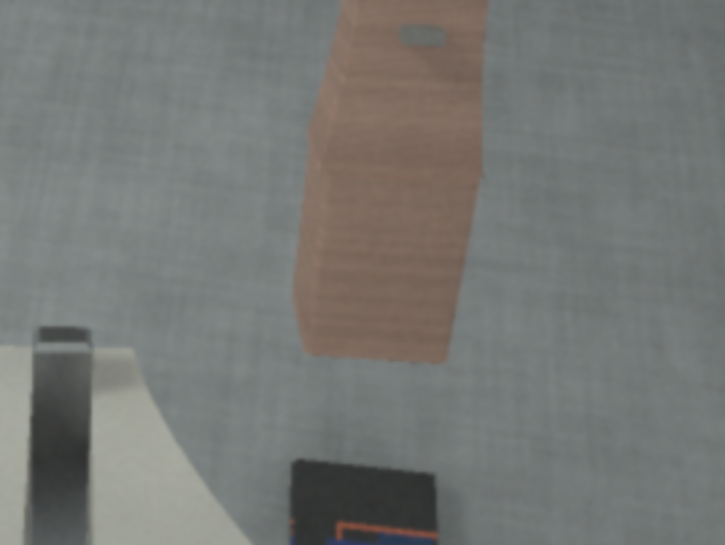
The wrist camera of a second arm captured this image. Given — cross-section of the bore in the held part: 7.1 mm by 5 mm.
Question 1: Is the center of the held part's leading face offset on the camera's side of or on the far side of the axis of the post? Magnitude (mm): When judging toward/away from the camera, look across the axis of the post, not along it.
7 mm to the far side
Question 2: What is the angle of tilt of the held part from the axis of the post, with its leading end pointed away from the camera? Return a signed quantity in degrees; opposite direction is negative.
-1
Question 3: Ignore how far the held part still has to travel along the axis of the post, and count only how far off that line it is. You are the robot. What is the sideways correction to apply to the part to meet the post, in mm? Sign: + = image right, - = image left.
-33 mm
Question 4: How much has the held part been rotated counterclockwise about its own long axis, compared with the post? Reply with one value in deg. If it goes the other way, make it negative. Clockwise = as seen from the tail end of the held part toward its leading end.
-7
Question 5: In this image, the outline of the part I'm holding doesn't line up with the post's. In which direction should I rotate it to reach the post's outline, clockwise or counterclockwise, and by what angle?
Counterclockwise, 7°.
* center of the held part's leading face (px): (364, 328)
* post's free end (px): (62, 334)
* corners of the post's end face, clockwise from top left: (39, 326), (85, 327), (86, 342), (39, 342)
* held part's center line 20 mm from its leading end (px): (389, 162)
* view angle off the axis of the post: 57°
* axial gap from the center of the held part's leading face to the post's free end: 1 mm
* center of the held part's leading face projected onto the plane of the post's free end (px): (363, 335)
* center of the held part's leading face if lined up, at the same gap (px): (62, 327)
